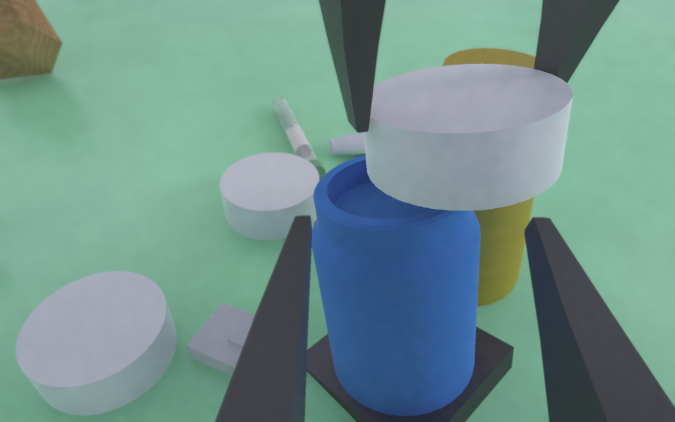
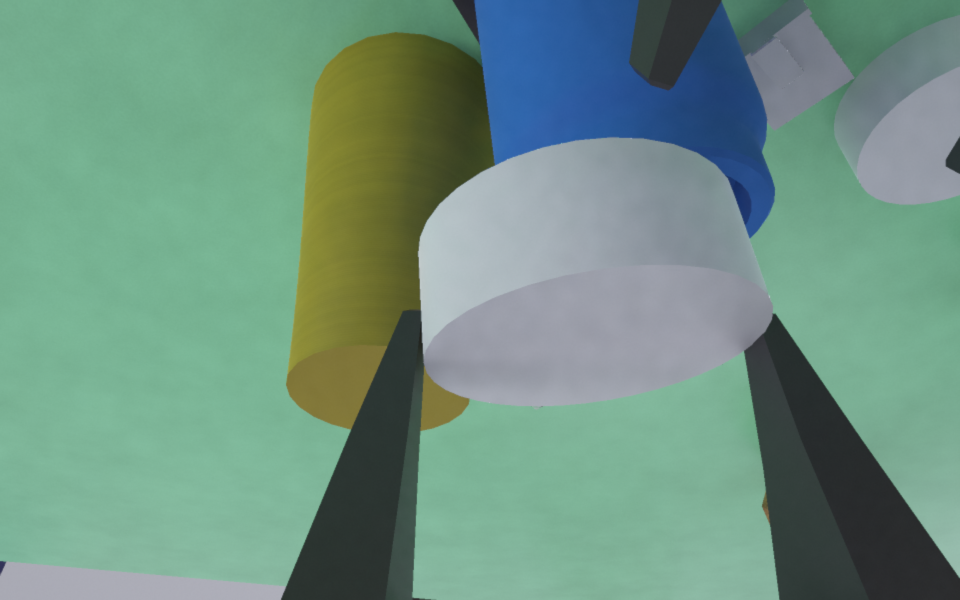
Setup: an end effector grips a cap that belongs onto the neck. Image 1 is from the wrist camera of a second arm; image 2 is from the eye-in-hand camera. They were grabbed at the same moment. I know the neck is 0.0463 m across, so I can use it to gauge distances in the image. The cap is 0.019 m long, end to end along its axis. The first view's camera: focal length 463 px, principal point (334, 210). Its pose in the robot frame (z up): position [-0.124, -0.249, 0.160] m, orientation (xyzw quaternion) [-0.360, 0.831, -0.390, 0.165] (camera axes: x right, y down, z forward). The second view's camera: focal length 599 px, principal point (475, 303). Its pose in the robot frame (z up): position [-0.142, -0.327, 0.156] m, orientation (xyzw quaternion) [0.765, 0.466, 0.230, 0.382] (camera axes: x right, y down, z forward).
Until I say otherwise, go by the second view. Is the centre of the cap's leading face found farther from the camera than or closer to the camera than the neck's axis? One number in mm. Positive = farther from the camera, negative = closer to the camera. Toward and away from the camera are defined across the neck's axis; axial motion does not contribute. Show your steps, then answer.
The second view: leading end at (572, 244), neck at (644, 235)
The first view: leading end at (459, 161), neck at (390, 183)
Let g be the gap along the axis, d the offset away from the second view's camera, and s the offset to the right in the second view
s ≈ -12.4 mm
In the second view it looks -1.6 mm out along the axis: 0.86 g + 0.51 d + 0.03 s = -1.6
In the first view it looks 19.2 mm across the axis (right is positive): -0.61 d - 0.79 s = 19.2
Solving: g = 7.7 mm, d = -15.4 mm
Answer: -15.4
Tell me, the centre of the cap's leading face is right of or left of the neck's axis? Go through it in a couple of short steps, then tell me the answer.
Leading end at (572, 244), neck at (644, 235)
Gap along the axis ≈ 7.7 mm
Pushed straight on, it lands at (565, 206)
Its miss has a component of 71.1 px left
Scale that way ≈ 5.73 px/mm
Offset = 71.1 / 5.73 = 12.4 mm
Answer: left
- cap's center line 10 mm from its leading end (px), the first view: (460, 127)
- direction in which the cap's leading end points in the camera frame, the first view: [0.12, 0.84, 0.52]
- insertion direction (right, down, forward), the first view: [0.12, 0.84, 0.52]
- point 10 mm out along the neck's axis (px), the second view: (656, 281)
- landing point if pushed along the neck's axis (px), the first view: (458, 186)
